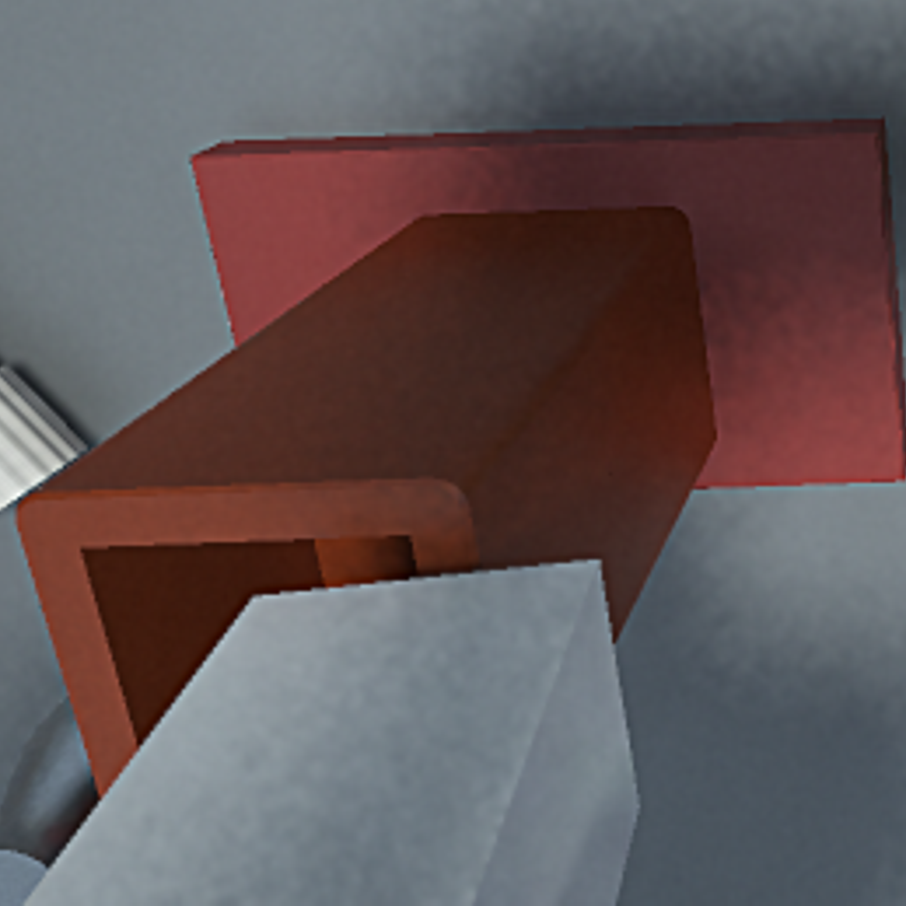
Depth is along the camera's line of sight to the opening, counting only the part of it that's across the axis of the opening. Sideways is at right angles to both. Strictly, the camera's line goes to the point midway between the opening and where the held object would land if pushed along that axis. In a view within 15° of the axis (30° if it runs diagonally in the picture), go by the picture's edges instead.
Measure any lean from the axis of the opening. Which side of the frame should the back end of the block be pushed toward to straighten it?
Left

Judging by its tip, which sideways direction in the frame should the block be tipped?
Right

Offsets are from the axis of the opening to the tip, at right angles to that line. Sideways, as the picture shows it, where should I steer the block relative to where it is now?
Further left

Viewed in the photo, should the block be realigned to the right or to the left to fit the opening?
Left

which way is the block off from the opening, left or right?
right
